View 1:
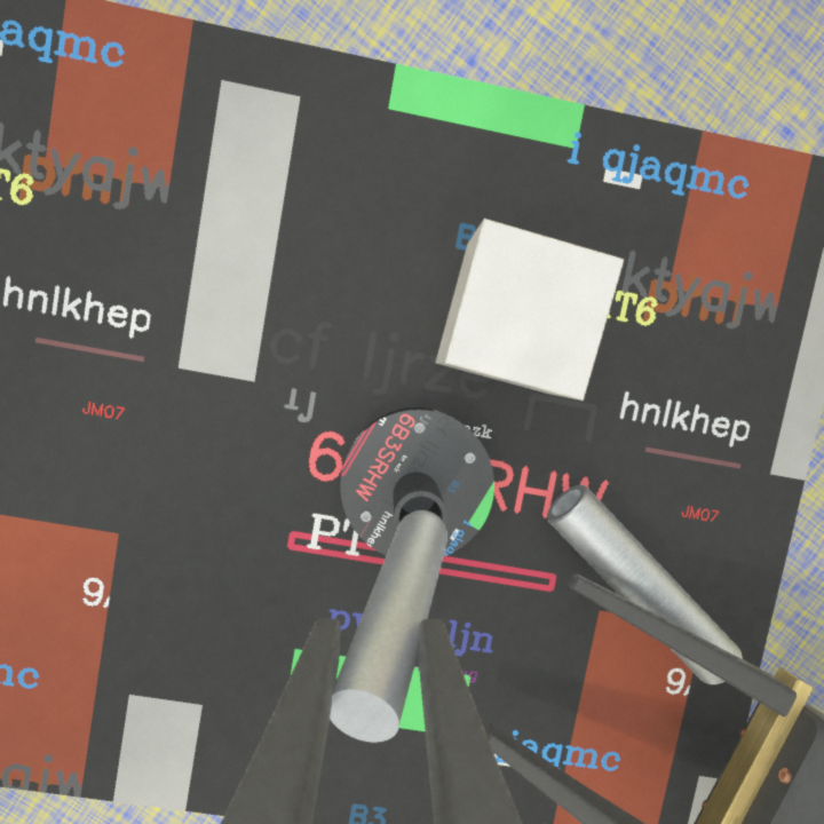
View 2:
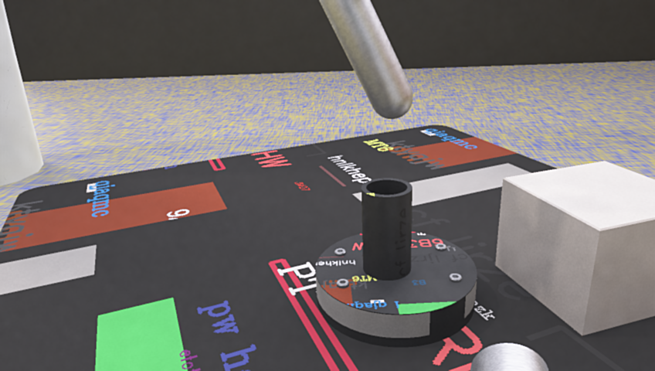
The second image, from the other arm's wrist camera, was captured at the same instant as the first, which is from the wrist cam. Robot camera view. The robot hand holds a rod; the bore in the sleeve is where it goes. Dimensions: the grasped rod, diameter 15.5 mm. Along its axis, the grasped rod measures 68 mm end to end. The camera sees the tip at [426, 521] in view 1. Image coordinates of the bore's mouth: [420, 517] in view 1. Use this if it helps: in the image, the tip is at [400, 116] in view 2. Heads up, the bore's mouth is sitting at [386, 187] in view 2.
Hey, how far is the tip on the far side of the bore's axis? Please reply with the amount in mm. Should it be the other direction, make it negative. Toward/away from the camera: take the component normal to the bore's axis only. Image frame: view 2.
4
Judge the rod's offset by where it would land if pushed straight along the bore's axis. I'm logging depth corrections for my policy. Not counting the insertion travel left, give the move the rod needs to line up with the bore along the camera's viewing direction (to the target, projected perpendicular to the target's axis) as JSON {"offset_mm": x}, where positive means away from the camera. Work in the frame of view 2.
{"offset_mm": -4}
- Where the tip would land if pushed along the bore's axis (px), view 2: [400, 183]
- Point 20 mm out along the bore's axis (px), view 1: [424, 534]
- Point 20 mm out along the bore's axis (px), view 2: [386, 136]
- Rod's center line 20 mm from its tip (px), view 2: [376, 67]
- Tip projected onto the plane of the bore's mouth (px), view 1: [421, 500]
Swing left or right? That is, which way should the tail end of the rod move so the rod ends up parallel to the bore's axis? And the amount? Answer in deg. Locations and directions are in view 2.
25° right
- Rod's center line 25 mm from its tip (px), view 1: [408, 575]
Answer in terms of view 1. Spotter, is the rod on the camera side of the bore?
Yes
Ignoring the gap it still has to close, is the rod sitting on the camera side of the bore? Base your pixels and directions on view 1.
Yes
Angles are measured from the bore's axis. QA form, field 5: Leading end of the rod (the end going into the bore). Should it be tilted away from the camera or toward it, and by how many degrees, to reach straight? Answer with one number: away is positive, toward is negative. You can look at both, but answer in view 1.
17°
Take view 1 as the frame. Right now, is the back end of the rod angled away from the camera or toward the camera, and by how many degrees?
Away from the camera, 17 degrees
